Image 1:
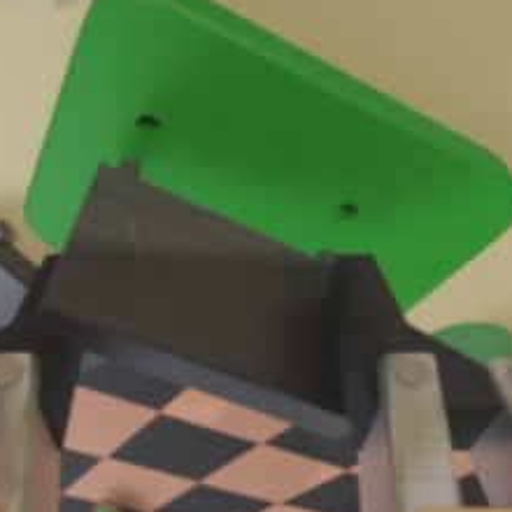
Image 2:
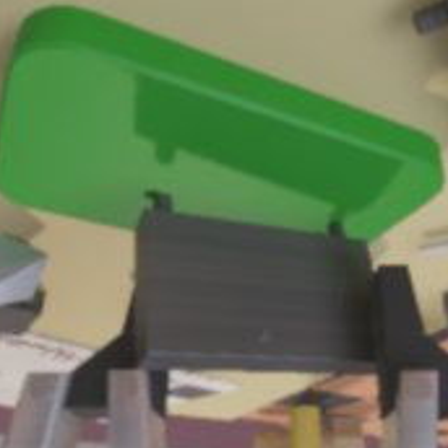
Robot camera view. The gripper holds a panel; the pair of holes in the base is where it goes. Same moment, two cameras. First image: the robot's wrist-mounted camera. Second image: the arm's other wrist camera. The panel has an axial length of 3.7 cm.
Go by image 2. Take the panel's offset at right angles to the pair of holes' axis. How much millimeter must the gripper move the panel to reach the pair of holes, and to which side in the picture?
3.3 mm to the left

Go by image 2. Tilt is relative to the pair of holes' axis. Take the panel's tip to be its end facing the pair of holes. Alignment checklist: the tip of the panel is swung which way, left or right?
left

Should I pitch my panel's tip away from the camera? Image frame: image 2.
No.

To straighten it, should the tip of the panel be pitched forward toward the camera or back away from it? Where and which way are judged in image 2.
The tip should be pitched forward toward the camera.

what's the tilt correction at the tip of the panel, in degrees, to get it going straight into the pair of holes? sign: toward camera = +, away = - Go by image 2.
+4°

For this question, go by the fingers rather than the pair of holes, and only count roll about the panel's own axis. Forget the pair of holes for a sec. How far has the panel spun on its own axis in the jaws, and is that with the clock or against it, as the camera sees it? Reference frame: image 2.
25 degrees with the clock

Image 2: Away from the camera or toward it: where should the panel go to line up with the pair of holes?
Away from it

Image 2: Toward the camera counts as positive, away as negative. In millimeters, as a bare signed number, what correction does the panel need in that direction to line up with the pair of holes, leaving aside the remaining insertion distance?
-7.5
